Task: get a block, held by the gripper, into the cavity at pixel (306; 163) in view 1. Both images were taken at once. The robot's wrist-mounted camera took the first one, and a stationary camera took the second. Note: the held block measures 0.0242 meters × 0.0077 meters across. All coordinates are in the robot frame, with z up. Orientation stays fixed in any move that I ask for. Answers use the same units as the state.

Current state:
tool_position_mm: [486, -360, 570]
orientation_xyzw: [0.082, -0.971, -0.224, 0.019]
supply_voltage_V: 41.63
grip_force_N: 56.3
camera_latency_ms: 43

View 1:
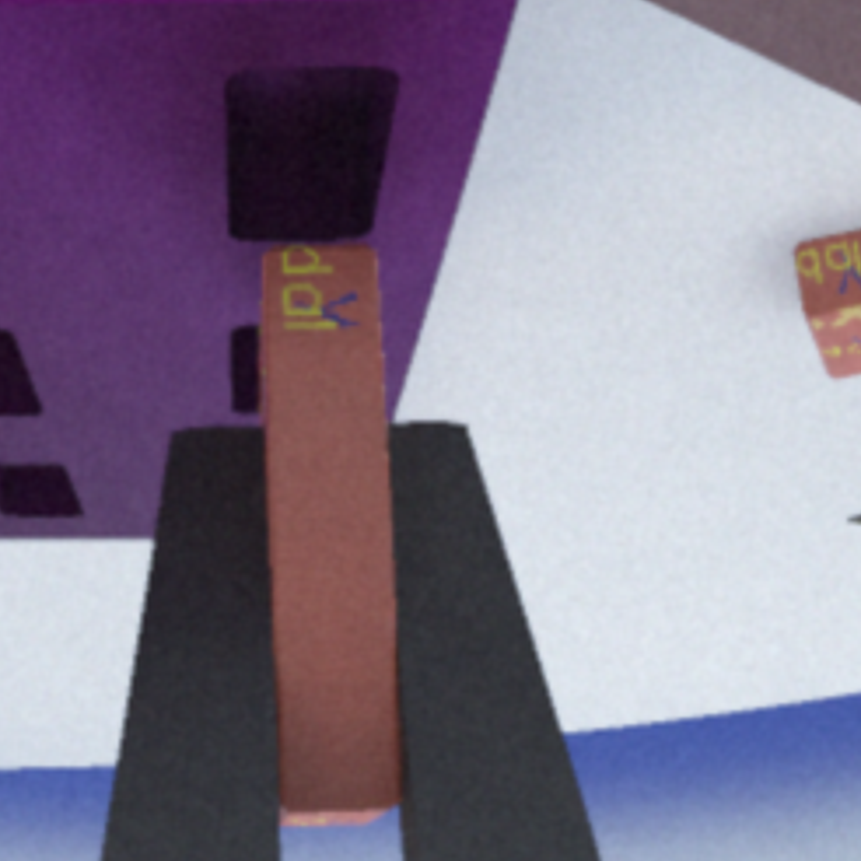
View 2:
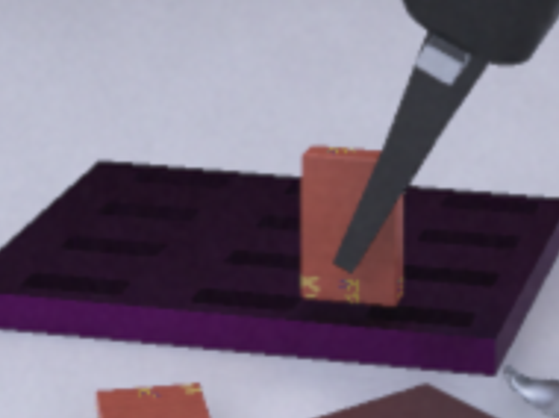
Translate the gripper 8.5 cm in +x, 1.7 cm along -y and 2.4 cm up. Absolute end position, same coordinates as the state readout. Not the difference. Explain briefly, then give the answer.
Now at [486, -360, 570]
Move by [85, -17, 24]
x: 486 + 85 = 571
y: -360 - 17 = -377
z: 570 + 24 = 594
Answer: [571, -377, 594]
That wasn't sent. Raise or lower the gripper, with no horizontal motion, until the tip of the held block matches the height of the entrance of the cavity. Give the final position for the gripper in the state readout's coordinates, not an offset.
[486, -360, 567]
